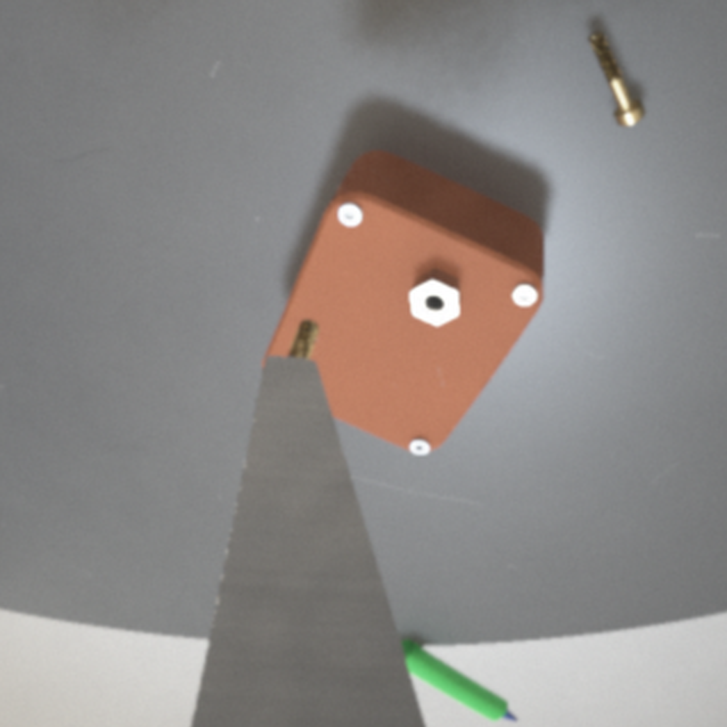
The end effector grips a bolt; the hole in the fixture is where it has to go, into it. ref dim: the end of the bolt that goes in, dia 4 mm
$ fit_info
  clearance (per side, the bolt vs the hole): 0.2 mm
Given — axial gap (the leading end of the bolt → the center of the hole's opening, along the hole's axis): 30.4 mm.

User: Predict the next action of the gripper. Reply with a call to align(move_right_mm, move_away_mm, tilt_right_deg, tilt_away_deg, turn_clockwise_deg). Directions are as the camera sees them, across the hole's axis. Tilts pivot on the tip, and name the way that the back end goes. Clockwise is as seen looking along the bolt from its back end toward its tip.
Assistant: align(22.5, 7.1, -4, -5, 0)

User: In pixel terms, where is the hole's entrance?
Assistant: [434, 303]

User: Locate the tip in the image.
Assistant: [309, 326]

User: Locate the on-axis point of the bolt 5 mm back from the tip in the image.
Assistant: [302, 344]

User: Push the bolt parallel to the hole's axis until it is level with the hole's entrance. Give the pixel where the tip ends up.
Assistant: [348, 245]

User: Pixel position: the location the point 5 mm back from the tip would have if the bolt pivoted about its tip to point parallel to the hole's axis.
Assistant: [301, 342]
